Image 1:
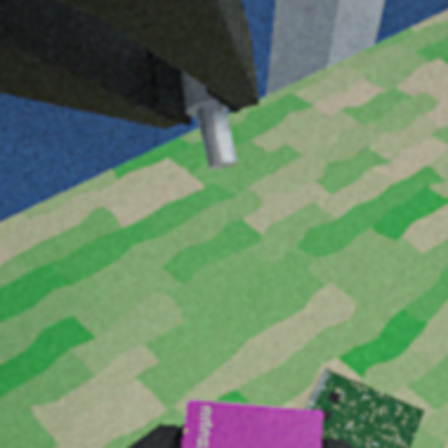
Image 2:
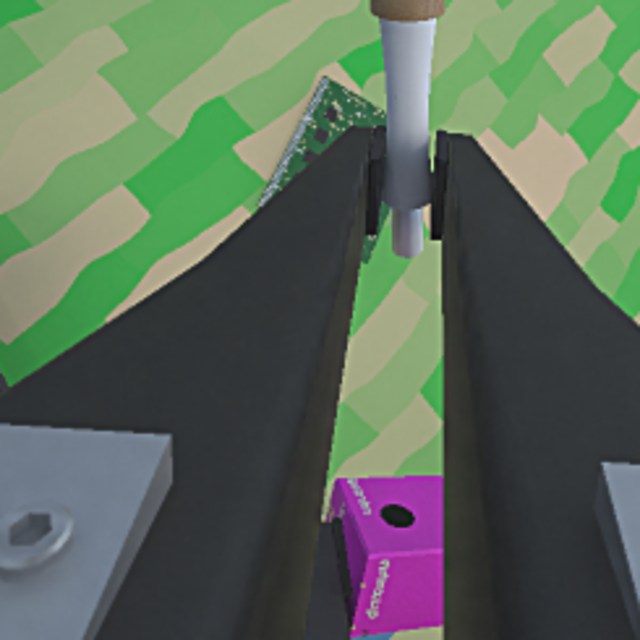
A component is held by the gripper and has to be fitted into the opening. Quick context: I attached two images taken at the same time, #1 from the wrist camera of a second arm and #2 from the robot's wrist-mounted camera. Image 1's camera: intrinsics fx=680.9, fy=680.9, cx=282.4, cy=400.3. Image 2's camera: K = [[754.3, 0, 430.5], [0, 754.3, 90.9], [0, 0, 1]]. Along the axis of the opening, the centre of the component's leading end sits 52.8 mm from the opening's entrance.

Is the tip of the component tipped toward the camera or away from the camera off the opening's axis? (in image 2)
away
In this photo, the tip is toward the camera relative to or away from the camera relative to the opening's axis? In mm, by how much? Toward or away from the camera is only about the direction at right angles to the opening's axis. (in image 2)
away, 1.2 mm
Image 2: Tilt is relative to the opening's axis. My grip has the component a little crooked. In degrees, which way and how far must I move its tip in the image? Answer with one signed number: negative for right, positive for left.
10°
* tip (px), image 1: (223,165)
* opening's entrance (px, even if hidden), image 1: (239,409)
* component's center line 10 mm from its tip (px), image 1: (212,118)
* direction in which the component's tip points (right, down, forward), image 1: [0.22, 0.97, 0.14]
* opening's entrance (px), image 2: (397,515)
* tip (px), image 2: (407,248)
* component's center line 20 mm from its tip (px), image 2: (407,159)
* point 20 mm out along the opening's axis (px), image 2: (419,421)
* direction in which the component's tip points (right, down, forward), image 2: [-0.01, 0.91, 0.41]
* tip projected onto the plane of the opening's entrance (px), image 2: (350,499)
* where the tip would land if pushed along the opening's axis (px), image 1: (199,408)
